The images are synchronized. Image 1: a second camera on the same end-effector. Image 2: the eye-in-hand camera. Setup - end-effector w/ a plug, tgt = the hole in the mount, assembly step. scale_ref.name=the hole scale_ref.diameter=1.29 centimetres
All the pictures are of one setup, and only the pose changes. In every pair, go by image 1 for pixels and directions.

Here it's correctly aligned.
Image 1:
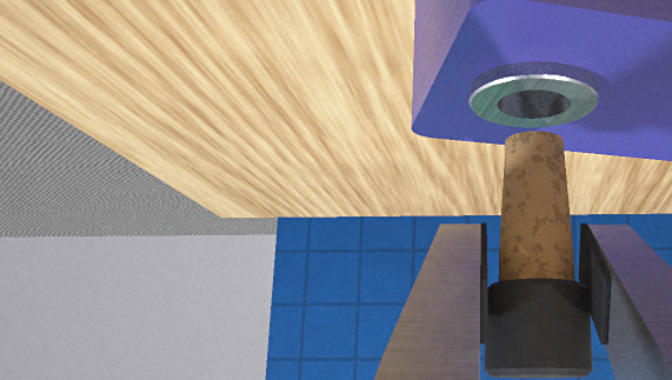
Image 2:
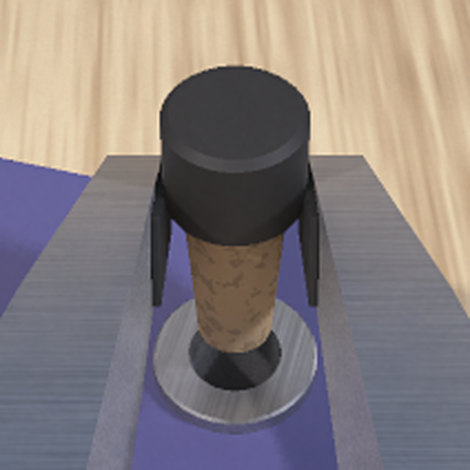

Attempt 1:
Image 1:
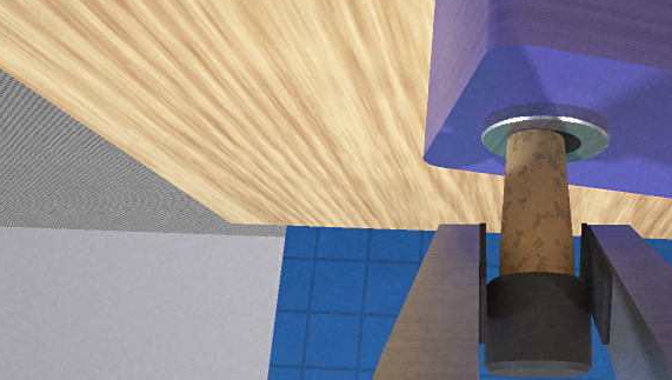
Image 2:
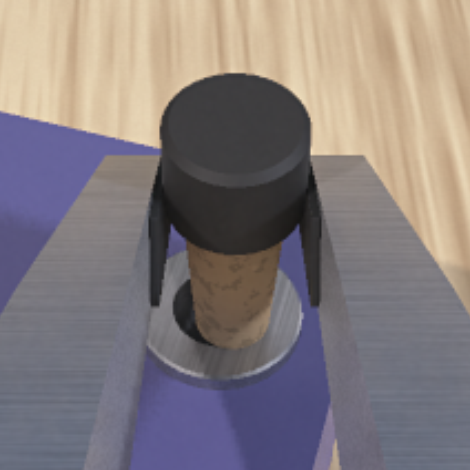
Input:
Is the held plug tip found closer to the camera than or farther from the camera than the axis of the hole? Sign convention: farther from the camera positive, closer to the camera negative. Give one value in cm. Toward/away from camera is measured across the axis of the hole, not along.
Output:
-0.20
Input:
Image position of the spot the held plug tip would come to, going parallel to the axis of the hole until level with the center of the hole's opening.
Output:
(535, 139)
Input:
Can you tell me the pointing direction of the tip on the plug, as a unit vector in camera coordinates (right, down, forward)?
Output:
[0.01, -0.95, 0.31]
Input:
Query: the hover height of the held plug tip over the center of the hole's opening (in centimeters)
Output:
0.04

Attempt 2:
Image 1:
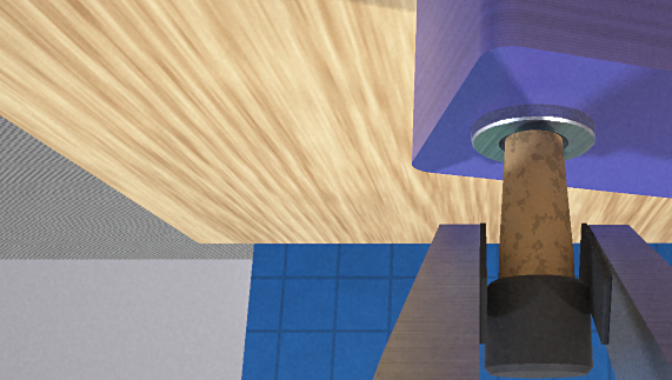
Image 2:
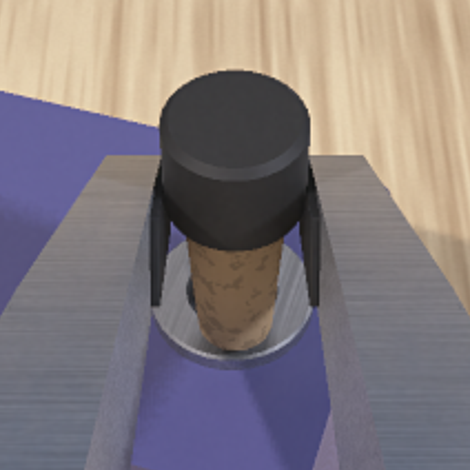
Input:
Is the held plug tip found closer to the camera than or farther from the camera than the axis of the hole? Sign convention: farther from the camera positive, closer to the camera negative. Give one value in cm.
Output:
-0.65
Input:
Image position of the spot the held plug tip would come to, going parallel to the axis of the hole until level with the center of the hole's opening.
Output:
(533, 130)
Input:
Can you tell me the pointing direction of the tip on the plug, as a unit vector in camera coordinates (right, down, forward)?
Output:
[0.00, -0.96, 0.29]
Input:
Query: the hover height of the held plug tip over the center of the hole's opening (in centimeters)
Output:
0.21

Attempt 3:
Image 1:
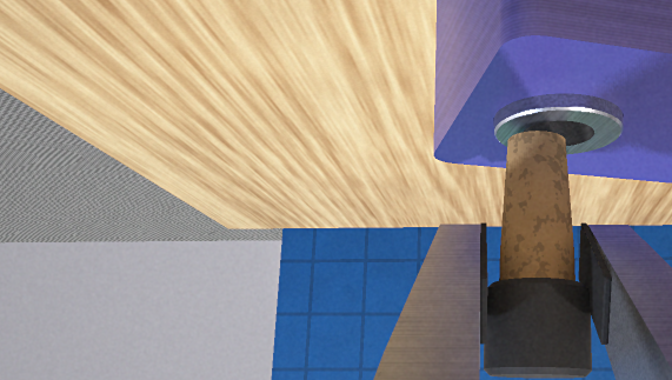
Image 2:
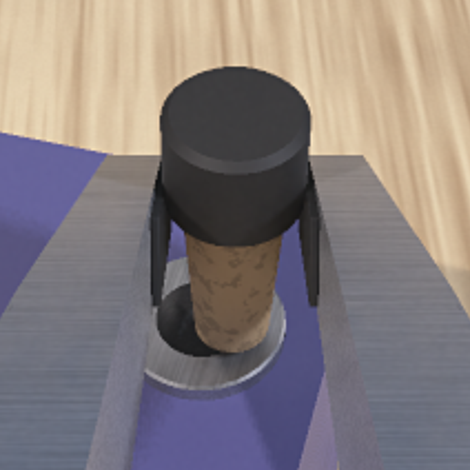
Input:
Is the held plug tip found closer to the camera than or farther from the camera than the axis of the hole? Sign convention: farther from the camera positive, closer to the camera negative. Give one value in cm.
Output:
-0.25
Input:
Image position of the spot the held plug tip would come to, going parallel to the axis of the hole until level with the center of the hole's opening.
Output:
(536, 129)
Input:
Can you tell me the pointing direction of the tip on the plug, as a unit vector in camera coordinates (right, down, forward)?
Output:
[0.01, -0.97, 0.26]
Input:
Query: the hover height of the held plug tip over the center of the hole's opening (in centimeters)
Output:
0.21
